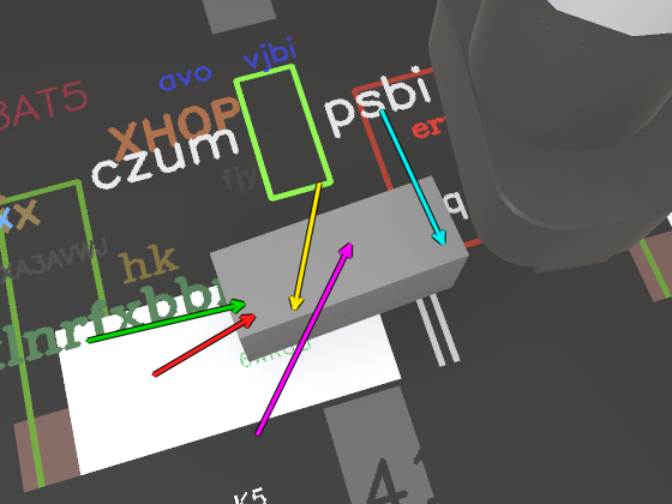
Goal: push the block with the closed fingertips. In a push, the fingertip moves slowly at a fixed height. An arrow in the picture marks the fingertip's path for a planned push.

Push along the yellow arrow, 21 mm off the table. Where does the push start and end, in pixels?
From (319, 184) to (294, 308)

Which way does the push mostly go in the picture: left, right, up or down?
down

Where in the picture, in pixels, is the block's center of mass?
(338, 271)

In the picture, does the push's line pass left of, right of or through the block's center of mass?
Left of it

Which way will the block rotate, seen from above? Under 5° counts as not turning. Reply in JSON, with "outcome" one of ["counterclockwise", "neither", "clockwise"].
{"outcome": "counterclockwise"}
